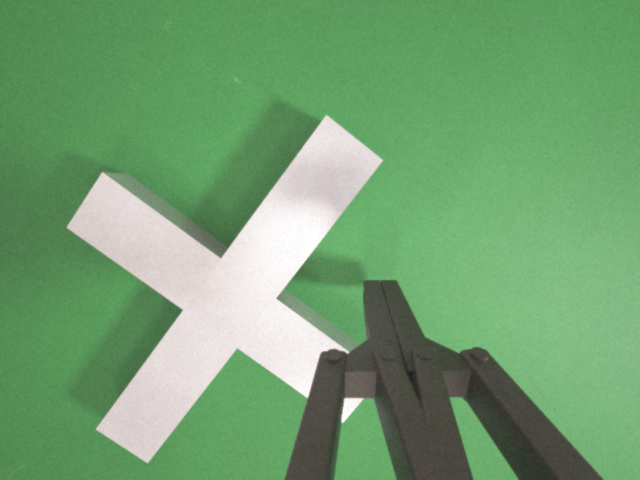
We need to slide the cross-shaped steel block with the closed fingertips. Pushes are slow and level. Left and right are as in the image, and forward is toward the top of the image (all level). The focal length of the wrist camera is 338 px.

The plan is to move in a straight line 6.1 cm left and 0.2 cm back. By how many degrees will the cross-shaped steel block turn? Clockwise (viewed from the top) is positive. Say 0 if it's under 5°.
0

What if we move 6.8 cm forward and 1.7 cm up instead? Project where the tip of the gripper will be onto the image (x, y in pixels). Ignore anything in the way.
(394, 104)
